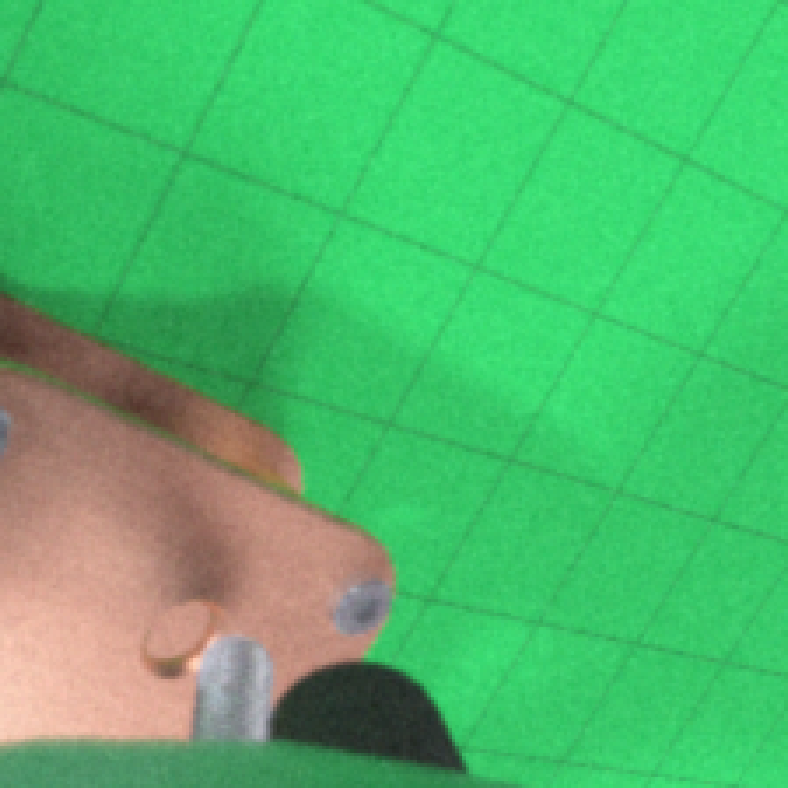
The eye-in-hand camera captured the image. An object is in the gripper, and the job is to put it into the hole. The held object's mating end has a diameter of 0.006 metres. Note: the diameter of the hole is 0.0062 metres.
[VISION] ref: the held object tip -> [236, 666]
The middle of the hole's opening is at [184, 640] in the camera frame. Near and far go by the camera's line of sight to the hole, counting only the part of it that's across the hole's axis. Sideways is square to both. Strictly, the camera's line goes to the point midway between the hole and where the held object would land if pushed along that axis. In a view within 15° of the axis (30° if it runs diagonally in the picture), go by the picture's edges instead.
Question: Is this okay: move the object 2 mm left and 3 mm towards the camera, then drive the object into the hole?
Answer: No. Swing the object's back end 20 degrees right and 25 degrees away from the camera, pivoting on its tip. Then make that move, and guide it straight in.
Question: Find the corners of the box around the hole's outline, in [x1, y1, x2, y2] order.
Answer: [149, 607, 219, 671]
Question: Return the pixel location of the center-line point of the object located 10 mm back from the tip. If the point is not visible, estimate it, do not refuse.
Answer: [230, 733]
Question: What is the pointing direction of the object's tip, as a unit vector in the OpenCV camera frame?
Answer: [0.03, -0.34, 0.94]
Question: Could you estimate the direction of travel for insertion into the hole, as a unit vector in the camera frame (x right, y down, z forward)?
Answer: [-0.47, -0.46, 0.75]
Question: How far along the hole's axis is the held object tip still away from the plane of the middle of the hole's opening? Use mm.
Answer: 3 mm
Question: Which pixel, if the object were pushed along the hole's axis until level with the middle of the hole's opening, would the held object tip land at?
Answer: [218, 642]
